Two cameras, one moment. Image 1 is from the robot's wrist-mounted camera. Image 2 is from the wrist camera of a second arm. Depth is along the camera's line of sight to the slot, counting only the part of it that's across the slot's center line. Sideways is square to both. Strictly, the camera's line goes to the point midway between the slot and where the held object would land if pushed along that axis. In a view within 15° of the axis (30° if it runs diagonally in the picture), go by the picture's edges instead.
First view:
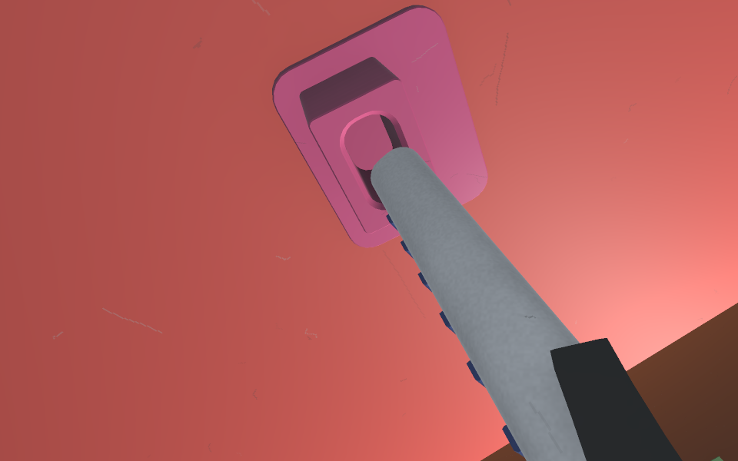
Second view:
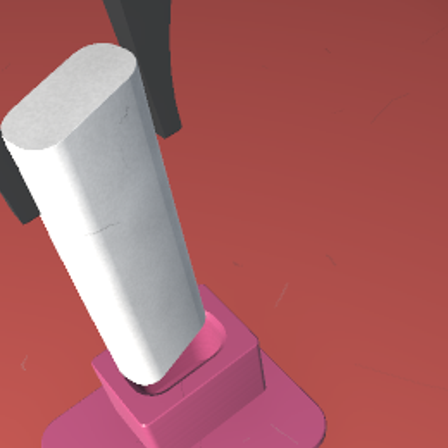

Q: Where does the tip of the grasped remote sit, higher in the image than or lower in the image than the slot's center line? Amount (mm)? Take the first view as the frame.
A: 2 mm lower
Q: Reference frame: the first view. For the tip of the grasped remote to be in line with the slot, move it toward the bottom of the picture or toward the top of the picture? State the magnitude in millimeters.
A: 2 mm up
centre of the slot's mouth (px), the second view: (173, 351)
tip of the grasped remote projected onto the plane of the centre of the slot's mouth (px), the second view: (172, 367)
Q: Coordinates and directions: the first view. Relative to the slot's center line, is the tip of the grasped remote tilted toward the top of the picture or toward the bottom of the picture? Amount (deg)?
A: 1.2° up
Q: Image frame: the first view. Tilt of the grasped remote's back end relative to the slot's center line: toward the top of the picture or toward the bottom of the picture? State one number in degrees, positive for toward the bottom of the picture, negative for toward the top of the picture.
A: 1.2
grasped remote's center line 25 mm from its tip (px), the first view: (447, 238)
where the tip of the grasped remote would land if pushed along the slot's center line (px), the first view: (398, 167)
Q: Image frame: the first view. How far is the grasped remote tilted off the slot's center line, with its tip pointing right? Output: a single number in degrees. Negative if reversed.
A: -1.8
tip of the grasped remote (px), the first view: (413, 191)
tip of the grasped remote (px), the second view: (161, 339)
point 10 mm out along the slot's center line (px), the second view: (168, 335)
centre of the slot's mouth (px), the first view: (382, 163)
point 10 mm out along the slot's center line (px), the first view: (389, 176)
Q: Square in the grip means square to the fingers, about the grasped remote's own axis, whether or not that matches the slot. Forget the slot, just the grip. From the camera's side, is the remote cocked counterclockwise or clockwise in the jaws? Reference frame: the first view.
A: counterclockwise
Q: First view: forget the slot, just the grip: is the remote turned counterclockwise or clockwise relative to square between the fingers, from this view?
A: counterclockwise
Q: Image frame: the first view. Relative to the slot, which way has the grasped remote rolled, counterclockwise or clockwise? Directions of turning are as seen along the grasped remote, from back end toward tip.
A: counterclockwise
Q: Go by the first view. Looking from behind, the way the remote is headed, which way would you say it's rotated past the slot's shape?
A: Counterclockwise.
